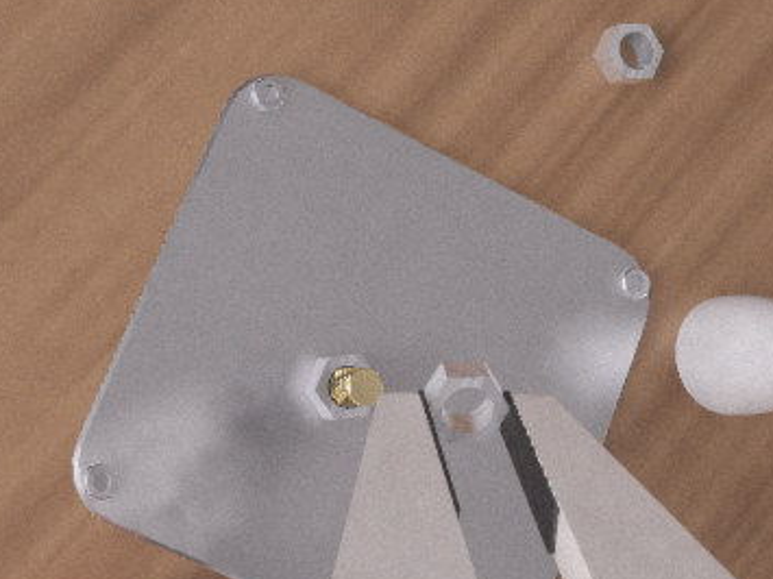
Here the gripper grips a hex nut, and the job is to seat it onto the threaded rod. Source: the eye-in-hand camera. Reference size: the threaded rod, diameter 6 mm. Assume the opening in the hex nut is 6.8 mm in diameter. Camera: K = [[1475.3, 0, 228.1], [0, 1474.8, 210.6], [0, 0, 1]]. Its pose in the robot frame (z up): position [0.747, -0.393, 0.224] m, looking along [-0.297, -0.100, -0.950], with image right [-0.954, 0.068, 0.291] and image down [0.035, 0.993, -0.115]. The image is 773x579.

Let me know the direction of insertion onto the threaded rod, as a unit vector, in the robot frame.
[0.00, 0.00, -1.00]

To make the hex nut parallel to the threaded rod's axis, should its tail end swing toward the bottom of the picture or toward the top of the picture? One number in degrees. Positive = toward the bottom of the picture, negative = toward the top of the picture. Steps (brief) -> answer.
Leading end at (461, 392)
10 mm back along its center line: (474, 428)
If it were straight, that would be at (495, 392)
The difference has a component of 36.3 px toward the bottom of the picture
At about 7.89 px/mm, that's 36.3 / 7.89 = 4.6 mm
Its tail end leans asin(4.6 / 10) = 27° that way, so its leading end points toward the top of the picture
Answer: -27

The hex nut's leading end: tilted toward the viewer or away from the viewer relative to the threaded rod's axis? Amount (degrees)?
16° away

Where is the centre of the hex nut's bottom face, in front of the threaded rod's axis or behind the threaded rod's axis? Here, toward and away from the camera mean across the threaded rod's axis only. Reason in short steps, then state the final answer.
Leading end at (461, 392), threaded rod at (365, 386)
Gap along the axis ≈ 27.5 mm
Pushed straight on, it lands at (381, 391)
Its miss has a component of 15.8 px away from the viewer
Scale that way ≈ 6.12 px/mm
Offset = 15.8 / 6.12 = 2.6 mm
Answer: behind
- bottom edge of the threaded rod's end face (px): (365, 406)
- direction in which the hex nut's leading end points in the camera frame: [-0.02, -0.35, 0.94]
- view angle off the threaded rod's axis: 22°
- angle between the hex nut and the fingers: 0°
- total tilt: 31°
